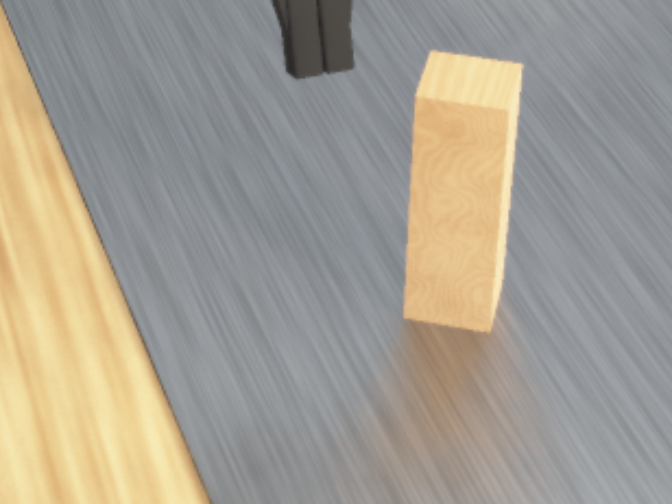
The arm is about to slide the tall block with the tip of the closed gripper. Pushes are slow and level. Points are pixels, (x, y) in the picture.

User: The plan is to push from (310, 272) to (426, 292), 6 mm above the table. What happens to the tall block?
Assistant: It slides, and turns counterclockwise by about 10° (seen from above).
